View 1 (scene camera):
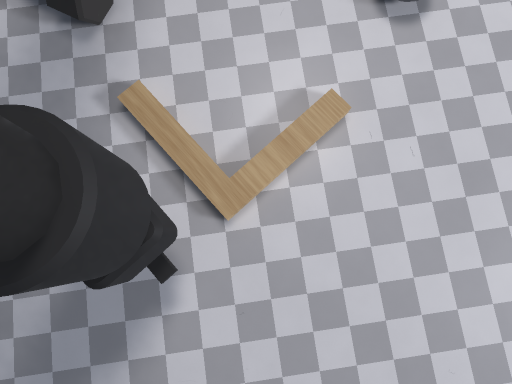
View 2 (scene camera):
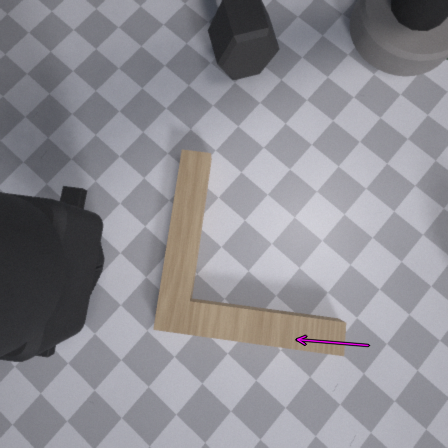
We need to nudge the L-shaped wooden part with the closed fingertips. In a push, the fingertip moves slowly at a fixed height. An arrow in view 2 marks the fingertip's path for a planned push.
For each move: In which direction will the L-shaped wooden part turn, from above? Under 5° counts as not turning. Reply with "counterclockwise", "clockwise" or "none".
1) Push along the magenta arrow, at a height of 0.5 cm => clockwise
